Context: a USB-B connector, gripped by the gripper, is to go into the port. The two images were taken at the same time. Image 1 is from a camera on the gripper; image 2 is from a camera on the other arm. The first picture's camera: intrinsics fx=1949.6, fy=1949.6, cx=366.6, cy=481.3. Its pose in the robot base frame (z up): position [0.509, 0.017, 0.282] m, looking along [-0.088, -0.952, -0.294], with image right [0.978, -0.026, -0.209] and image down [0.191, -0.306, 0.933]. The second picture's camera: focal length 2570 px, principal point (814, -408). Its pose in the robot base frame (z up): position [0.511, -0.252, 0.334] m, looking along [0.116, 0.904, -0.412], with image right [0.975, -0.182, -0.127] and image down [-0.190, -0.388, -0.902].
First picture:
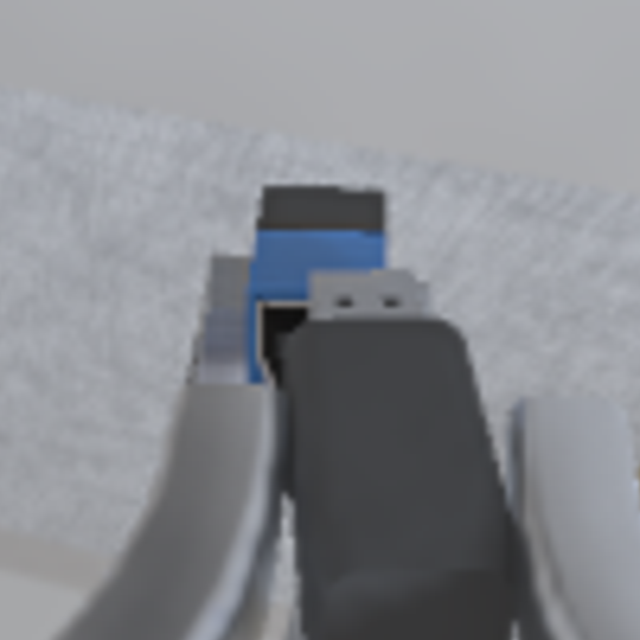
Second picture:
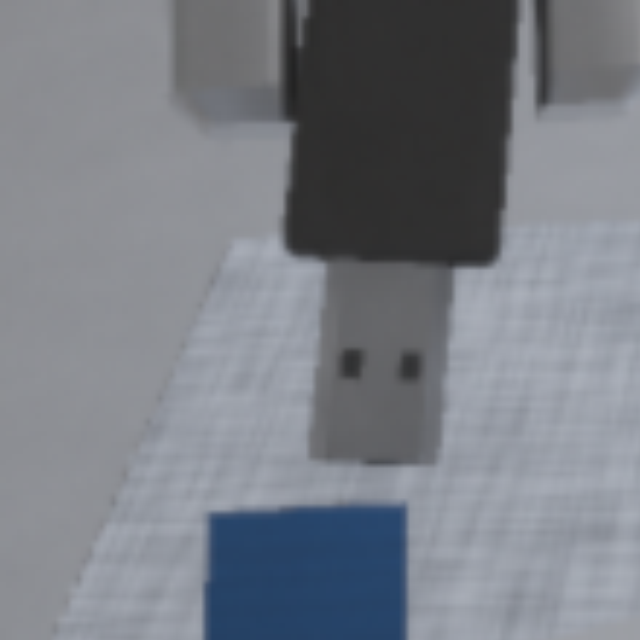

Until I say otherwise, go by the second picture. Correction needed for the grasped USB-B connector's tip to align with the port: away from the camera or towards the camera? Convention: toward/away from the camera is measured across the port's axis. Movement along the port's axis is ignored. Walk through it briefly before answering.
The second picture: leading end at (373, 462), port at (310, 508)
The first picture: leading end at (360, 310), port at (316, 351)
Let g be the gap along the axis, d the offset away from the second picture's camera, and s the offset to the right in the second picture
s ≈ 3.7 mm
In the second picture it looks 2.4 mm out along the axis: 1.0 g - 0.02 d = 2.4
In the first picture it looks -3.4 mm out along the axis: 0.43 g - 0.9 d - 0.06 s = -3.4
Solving: g = 2.5 mm, d = 4.7 mm
So: Towards
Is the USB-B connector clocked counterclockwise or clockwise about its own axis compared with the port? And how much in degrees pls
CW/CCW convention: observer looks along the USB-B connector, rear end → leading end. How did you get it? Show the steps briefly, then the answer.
Across its leading end, its midline runs from (307, 459) to (439, 465)
Matched to the port, that would run from (307, 459) to (439, 465)
So it's rolled about 0°
So: 0°
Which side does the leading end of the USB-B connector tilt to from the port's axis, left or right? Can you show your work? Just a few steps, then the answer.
Leading end at (373, 462)
20 mm back along its center line: (403, 130)
If it were straight, that would be at (375, 132)
The difference has a component of 27.7 px right
At about 15.92 px/mm, that's 27.7 / 15.92 = 1.7 mm
Its rear end leans asin(1.7 / 20) = 5° that way, so its leading end points left
So: Left
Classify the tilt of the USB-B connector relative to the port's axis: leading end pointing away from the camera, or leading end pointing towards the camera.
Away
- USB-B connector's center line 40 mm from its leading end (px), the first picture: (412, 610)
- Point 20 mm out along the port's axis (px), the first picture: (308, 469)
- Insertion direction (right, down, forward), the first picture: [0.00, -0.49, 0.87]
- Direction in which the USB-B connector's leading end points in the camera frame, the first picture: [-0.08, -0.54, 0.84]
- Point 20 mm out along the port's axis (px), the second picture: (315, 163)
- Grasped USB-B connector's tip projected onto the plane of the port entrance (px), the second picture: (373, 506)
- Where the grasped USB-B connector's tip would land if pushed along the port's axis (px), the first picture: (361, 297)
